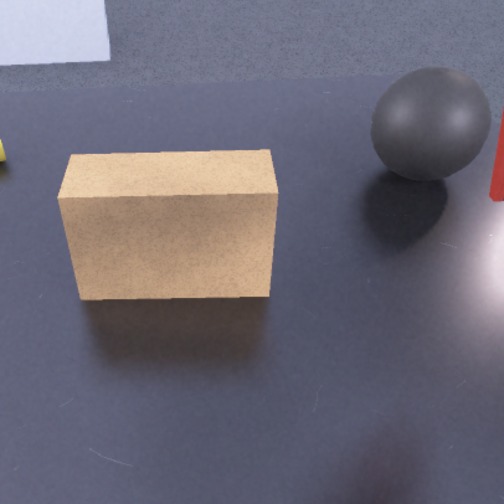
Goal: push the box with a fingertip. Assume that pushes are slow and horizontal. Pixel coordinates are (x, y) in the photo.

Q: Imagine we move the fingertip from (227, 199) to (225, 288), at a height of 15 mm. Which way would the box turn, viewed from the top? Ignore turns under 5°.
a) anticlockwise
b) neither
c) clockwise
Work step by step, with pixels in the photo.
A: In the photo, it goes mostly down.
The center of mass is at (172, 227). Projected to the push's height, it's at (174, 254).
The push's line passes right of the center of mass.
Pushing down, right of the center of mass, turns it clockwise.
Answer: c
